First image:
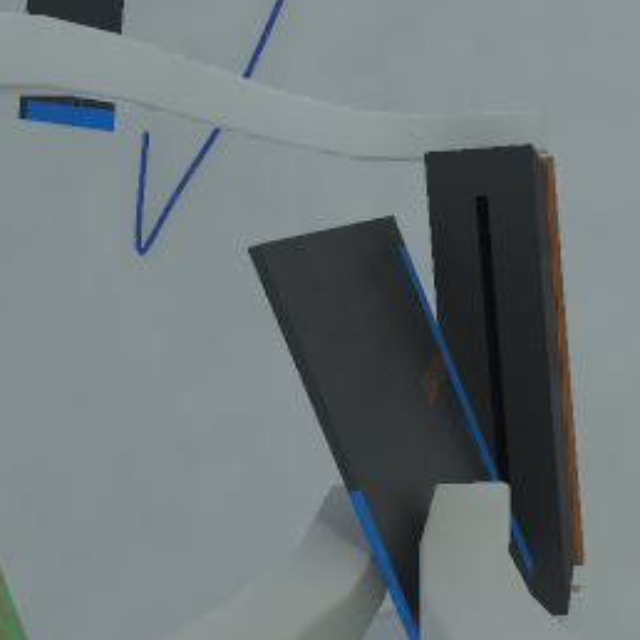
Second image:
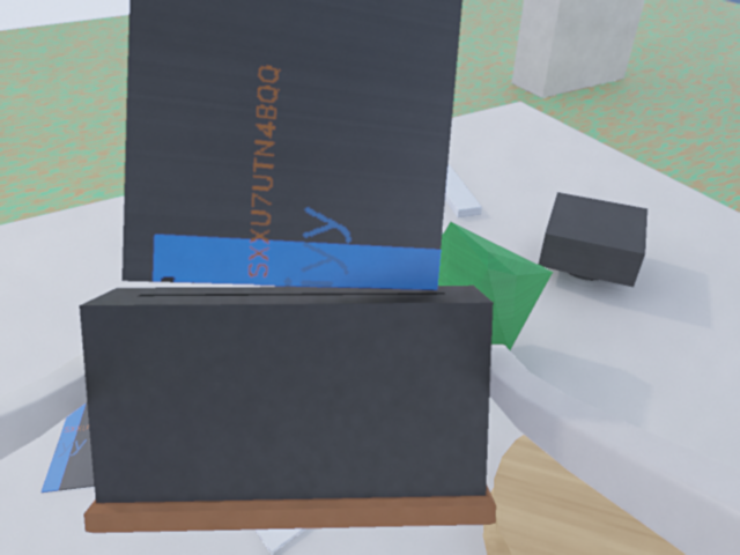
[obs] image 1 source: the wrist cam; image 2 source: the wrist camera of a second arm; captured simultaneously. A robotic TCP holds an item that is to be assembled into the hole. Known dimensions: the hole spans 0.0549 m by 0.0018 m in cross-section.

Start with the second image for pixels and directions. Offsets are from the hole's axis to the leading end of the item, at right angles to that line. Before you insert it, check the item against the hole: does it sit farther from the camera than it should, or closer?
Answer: Closer
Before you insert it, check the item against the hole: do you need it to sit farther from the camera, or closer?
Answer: Farther
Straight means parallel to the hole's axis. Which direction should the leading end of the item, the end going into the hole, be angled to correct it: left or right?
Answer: right
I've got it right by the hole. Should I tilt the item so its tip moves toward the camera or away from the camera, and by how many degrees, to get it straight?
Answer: Tip away from the camera, 3°
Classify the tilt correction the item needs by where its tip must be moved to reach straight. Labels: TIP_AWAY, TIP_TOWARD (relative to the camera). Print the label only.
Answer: TIP_AWAY
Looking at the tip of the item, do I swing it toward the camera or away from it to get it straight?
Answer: Away
